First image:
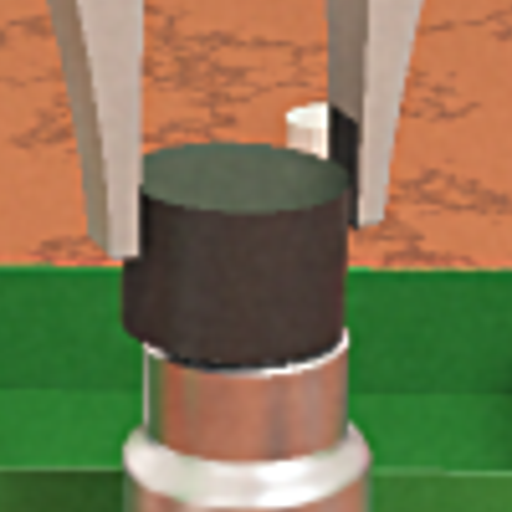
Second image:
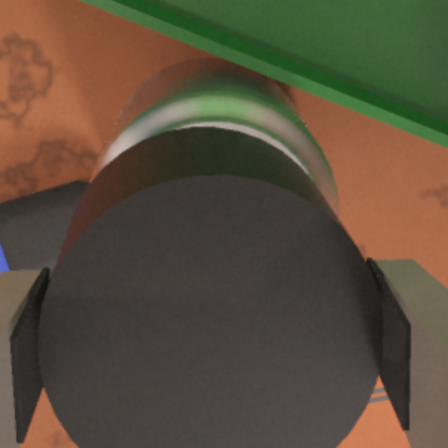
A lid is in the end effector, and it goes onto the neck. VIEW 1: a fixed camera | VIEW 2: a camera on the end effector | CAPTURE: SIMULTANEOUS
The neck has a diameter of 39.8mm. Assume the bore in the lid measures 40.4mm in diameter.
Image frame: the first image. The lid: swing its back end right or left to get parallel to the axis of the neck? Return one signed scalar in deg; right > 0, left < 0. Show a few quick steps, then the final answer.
Leading end at (232, 322)
30 mm back along its center line: (237, 175)
If it were straight, that would be at (232, 176)
The difference has a component of 5.7 px right
At about 5.23 px/mm, that's 5.7 / 5.23 = 1.1 mm
Its back end leans asin(1.1 / 30) = 2° that way, so its leading end points left
Final answer: -2

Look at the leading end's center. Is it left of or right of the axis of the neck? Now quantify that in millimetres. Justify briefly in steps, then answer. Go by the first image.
Leading end at (232, 322), neck at (246, 332)
Gap along the axis ≈ 1.8 mm
Pushed straight on, it lands at (232, 331)
Its miss has a component of 14.1 px left
Scale that way ≈ 5.15 px/mm
Offset = 14.1 / 5.15 = 2.7 mm
Final answer: left, 2.7 mm

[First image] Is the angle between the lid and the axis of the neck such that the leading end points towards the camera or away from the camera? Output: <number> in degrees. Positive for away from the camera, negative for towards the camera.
-1

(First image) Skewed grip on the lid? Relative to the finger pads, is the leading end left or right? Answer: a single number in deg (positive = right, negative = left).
-2

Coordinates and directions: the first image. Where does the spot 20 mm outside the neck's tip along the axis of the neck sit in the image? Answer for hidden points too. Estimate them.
(246, 235)

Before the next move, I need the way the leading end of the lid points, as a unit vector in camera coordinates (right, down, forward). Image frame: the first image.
[-0.03, 0.96, 0.28]

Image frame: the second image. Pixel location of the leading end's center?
(201, 260)

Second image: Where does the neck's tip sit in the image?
(216, 265)

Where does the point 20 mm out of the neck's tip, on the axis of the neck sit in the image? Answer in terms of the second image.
(219, 316)

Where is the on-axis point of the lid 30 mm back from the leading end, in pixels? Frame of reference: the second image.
(213, 344)

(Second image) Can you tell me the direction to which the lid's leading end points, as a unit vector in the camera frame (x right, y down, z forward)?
[-0.06, -0.17, 0.98]

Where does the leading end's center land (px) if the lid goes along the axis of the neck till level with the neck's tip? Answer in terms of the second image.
(201, 256)

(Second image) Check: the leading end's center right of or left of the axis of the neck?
left
